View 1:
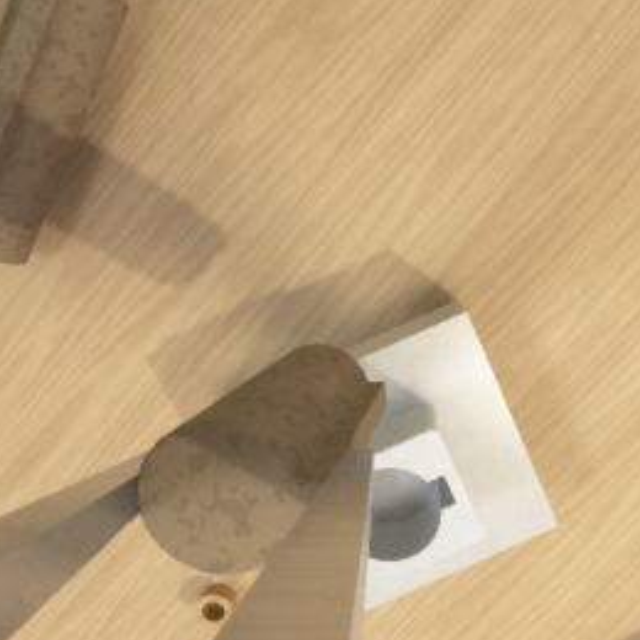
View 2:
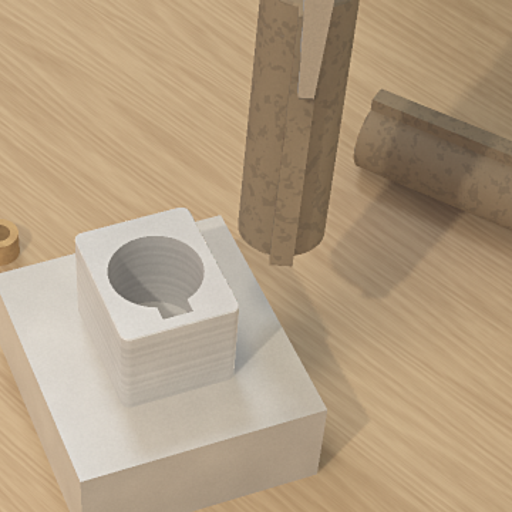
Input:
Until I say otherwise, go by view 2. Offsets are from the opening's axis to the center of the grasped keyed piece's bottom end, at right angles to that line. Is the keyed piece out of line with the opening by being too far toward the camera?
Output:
No
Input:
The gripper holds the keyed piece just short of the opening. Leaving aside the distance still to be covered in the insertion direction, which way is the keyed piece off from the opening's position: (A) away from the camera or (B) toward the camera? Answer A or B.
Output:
A
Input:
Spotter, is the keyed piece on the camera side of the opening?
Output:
No
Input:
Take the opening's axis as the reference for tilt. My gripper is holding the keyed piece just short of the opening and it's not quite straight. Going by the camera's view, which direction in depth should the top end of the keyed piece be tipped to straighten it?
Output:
Toward the camera
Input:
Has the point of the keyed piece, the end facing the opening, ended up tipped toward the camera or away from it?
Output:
Toward the camera
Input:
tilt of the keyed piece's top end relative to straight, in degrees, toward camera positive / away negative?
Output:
-6°
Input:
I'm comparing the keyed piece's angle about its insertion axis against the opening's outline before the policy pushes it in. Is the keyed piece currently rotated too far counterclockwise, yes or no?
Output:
No.
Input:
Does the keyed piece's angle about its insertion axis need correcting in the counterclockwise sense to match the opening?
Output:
Yes.
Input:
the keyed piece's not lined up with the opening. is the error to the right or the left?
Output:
to the right
